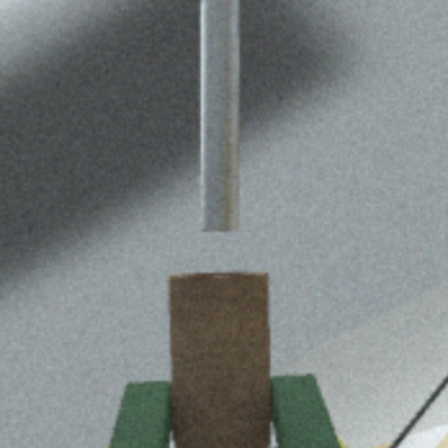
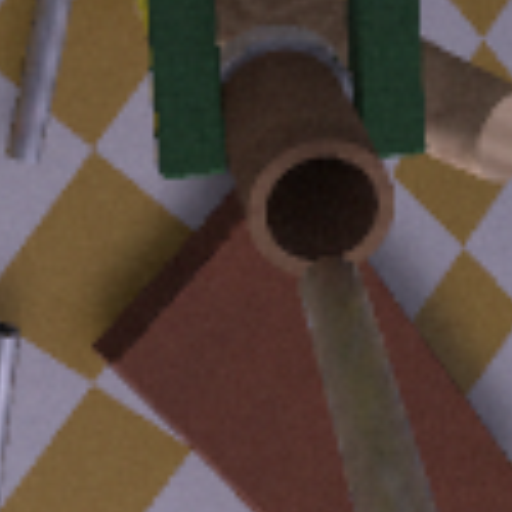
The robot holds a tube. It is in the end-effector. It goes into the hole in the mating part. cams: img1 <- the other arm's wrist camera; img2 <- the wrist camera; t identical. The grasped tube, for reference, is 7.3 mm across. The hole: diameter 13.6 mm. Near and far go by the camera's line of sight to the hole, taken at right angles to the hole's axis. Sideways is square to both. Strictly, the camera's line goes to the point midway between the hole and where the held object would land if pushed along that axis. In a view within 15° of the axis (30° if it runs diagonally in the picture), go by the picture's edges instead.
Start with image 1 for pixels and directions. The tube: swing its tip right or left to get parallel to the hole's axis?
right
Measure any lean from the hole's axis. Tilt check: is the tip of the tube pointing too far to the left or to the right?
left
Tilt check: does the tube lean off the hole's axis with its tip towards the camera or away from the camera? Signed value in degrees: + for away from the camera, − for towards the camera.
0
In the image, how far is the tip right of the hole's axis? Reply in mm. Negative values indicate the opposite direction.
0
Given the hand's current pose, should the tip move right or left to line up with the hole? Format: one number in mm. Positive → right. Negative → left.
0
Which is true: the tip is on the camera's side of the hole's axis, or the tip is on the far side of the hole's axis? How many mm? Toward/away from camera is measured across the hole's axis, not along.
far side, 6 mm
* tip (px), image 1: (219, 231)
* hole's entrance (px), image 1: (218, 274)
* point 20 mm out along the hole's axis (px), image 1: (214, 162)
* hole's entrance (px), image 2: (322, 209)
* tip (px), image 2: (330, 284)
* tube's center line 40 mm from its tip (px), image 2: (386, 479)
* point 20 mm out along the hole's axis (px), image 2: (354, 288)
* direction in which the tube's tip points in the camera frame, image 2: [0.02, -0.36, 0.93]
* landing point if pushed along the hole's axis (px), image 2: (319, 254)
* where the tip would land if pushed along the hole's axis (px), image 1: (220, 272)
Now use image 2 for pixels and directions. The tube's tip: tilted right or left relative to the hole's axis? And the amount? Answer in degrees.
right, 2°
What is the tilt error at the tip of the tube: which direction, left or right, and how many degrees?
Right, 2°
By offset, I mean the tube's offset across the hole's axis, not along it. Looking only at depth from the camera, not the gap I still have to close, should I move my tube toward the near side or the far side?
Toward the near side.
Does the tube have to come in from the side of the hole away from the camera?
Yes
